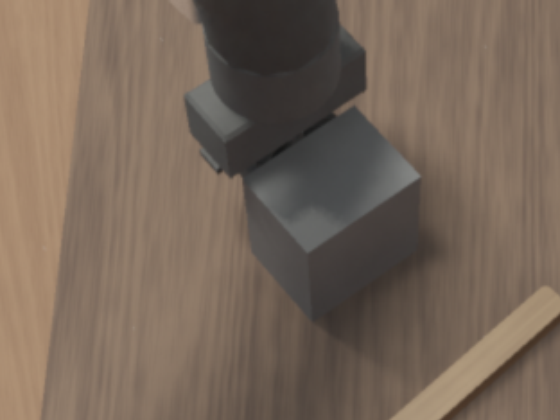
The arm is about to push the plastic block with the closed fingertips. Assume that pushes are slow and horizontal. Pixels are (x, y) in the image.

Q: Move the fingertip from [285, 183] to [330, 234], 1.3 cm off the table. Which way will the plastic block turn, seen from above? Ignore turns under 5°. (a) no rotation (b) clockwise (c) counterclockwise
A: a
